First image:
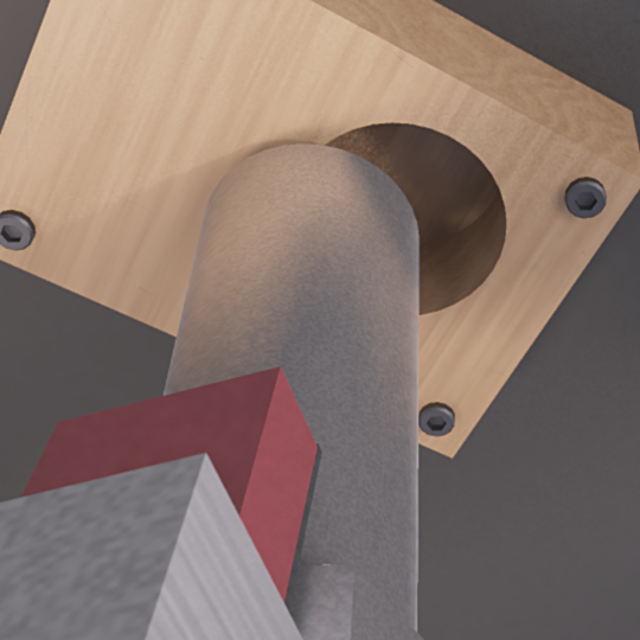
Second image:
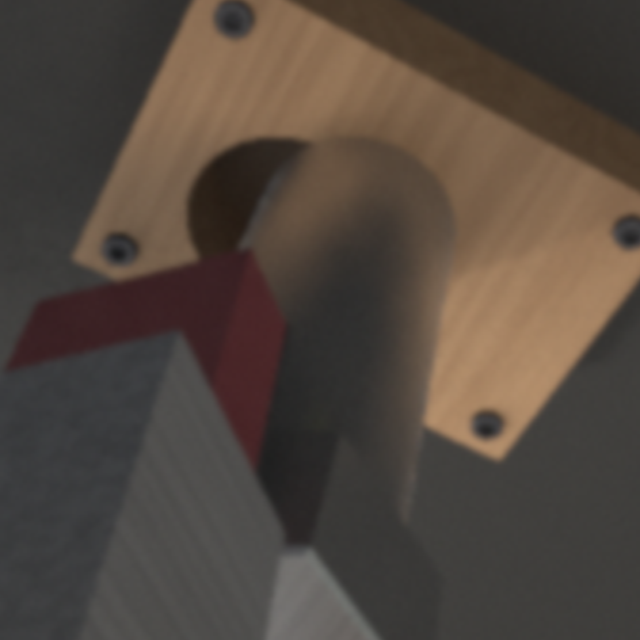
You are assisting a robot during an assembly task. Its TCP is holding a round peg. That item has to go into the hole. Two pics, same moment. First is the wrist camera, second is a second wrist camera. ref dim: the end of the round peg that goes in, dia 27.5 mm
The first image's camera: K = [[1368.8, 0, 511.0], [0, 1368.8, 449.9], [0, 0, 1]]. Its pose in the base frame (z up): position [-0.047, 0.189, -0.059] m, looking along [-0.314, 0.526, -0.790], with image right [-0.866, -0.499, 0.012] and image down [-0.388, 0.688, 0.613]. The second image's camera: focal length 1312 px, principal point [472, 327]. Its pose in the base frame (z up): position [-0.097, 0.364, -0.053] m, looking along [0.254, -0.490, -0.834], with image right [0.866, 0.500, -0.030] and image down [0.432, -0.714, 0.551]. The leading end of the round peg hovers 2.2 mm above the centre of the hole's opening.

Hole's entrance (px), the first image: [398, 224]
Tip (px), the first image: [311, 240]
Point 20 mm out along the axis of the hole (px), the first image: [389, 306]
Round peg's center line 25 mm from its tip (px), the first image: [298, 359]
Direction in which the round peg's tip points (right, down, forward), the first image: [-0.05, -0.66, 0.75]
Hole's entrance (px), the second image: [283, 226]
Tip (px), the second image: [359, 228]
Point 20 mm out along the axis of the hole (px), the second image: [260, 300]
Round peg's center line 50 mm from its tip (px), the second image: [293, 428]
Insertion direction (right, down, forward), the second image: [0.03, -0.55, 0.83]
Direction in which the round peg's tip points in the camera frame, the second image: [0.07, -0.50, 0.87]
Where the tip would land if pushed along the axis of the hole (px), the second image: [360, 220]
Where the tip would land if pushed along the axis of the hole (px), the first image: [313, 231]
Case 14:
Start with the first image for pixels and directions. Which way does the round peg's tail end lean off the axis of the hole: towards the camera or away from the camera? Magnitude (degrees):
Away, 3°
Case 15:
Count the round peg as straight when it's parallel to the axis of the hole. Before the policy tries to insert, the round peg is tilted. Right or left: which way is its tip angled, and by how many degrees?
Left, 3 degrees
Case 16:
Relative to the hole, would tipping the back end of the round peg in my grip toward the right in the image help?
No
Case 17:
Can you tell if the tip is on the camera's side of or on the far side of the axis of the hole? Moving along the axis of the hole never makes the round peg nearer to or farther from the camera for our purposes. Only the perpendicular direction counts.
Far side
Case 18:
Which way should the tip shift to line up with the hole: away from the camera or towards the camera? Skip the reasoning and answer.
Towards
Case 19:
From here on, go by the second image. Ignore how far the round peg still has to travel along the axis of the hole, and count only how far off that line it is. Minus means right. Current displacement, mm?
-10.3 mm
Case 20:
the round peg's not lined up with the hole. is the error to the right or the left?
to the right
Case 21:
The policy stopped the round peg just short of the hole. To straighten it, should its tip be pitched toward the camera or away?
Its tip should be pitched toward the camera.
